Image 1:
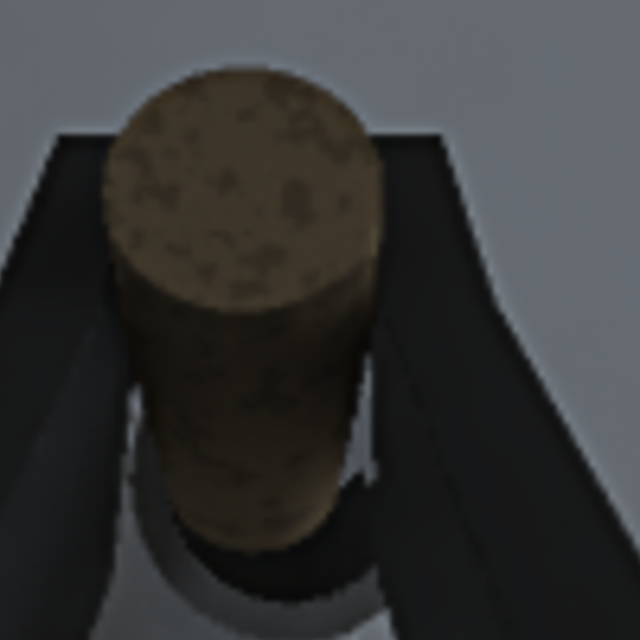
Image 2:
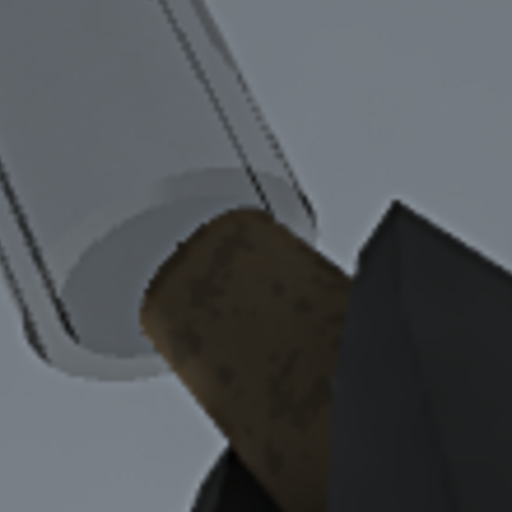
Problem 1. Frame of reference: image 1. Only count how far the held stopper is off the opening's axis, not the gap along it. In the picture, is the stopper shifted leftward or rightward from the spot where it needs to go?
It's shifted leftward.
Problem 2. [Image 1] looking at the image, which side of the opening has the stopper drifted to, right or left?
left
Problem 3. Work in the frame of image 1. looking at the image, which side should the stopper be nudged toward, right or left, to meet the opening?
right
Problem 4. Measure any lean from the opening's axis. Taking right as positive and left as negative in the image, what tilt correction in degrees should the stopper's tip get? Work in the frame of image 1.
-11°
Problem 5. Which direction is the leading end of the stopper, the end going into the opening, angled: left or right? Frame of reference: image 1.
right
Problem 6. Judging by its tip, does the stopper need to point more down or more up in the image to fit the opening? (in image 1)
up
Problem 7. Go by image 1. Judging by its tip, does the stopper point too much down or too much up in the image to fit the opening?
down
